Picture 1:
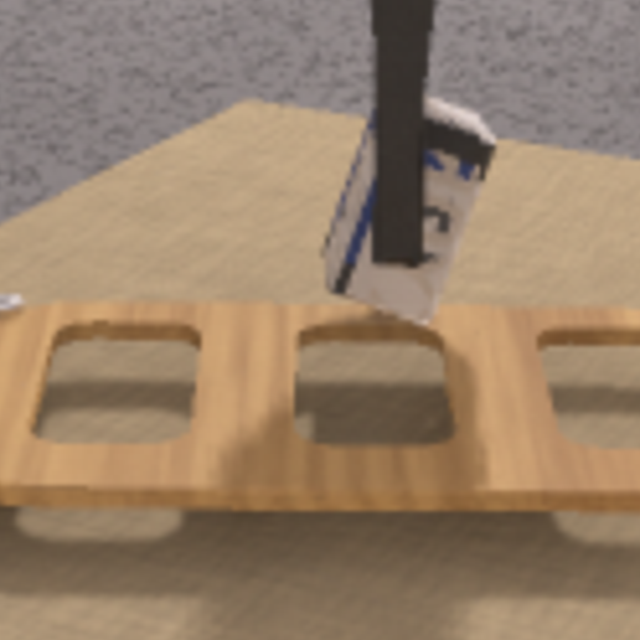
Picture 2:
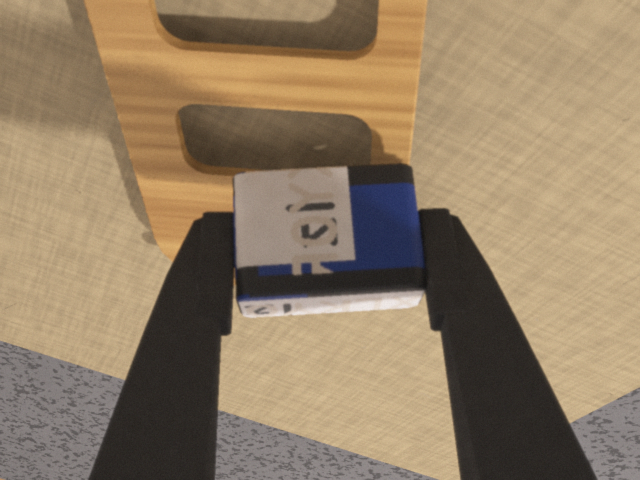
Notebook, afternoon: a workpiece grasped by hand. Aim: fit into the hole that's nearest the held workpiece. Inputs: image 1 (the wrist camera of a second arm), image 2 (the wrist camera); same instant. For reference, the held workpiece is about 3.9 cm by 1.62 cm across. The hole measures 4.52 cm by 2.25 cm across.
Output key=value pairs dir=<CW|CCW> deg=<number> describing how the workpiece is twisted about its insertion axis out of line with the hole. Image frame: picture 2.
dir=CW deg=1.8

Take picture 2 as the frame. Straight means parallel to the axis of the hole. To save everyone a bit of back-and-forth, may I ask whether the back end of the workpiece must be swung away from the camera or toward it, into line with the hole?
Toward

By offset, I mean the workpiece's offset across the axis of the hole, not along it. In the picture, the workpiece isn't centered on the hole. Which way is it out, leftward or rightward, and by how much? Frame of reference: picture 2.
Rightward, 12.4 mm

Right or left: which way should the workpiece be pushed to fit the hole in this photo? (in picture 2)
It should be pushed to the left.

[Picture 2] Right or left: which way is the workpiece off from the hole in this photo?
It's off to the right.

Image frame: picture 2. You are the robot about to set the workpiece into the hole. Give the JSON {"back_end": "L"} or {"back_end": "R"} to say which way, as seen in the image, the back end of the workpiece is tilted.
{"back_end": "R"}

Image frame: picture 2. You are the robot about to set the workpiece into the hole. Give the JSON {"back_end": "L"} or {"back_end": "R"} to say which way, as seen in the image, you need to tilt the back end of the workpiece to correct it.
{"back_end": "L"}
